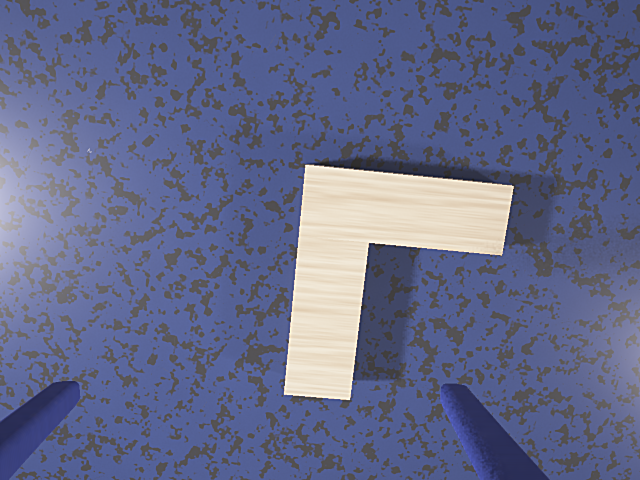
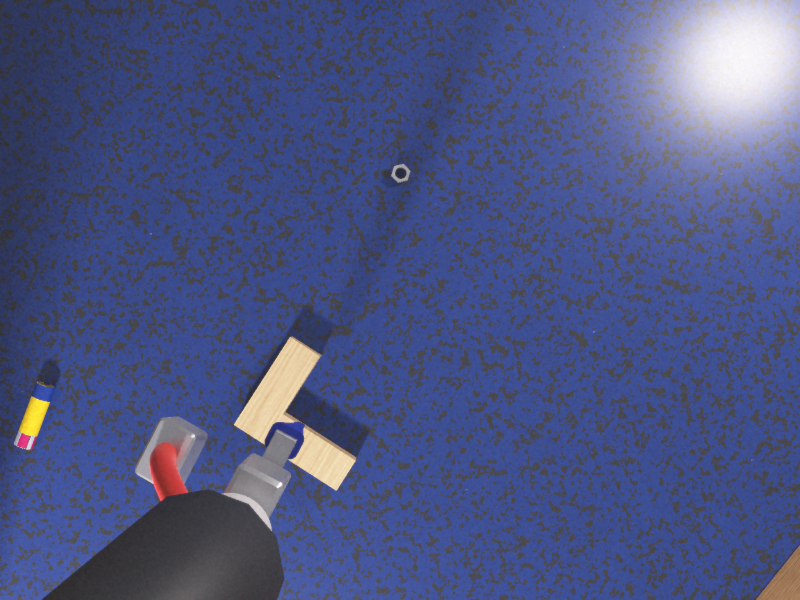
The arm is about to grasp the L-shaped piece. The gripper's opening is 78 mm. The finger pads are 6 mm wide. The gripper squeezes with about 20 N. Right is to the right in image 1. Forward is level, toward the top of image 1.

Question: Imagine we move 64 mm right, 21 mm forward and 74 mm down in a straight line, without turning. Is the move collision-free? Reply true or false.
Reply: true
